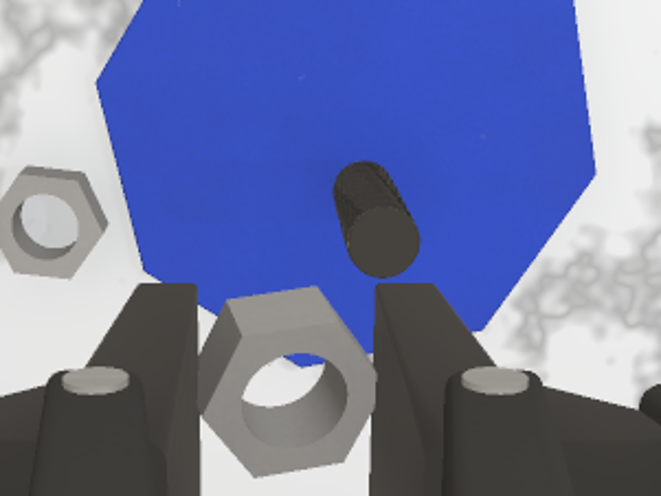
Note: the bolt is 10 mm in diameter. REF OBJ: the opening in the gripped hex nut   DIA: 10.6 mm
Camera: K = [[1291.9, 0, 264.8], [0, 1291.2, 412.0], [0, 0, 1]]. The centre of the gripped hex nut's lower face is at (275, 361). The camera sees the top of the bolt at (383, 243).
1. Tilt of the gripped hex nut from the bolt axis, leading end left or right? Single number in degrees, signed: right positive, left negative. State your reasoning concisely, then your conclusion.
Leading end at (275, 361)
10 mm back along its center line: (298, 409)
If it were straight, that would be at (276, 393)
The difference has a component of 22.3 px right
At about 10.43 px/mm, that's 22.3 / 10.43 = 2.1 mm
Its back end leans asin(2.1 / 10) = 12° that way, so its leading end points left
Answer: -12
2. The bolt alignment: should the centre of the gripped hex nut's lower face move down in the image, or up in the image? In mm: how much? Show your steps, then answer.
Leading end at (275, 361), bolt at (383, 243)
Gap along the axis ≈ 42.5 mm
Pushed straight on, it lands at (273, 264)
Its miss has a component of 21.2 px down in the image
Scale that way ≈ 7.36 px/mm
Offset = 21.2 / 7.36 = 2.9 mm
Answer: up, 2.9 mm
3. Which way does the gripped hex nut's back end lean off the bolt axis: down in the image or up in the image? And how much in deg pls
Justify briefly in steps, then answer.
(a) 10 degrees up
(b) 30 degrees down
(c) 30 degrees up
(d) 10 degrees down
Leading end at (275, 361)
10 mm back along its center line: (298, 409)
If it were straight, that would be at (276, 393)
The difference has a component of 17.2 px down in the image
At about 9.83 px/mm, that's 17.2 / 9.83 = 1.7 mm
Its back end leans asin(1.7 / 10) = 10° that way, so its leading end points up in the image
Answer: d
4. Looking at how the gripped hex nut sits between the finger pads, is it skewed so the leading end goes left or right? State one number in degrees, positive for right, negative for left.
-12
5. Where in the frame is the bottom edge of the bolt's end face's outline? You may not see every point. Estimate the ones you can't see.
(382, 278)
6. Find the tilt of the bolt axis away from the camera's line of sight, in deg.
14 degrees
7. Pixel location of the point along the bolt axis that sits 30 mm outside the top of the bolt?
(406, 302)
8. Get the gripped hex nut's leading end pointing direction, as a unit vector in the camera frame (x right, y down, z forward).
[-0.21, -0.49, 0.84]
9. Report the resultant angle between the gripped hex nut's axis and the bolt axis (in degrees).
16 degrees
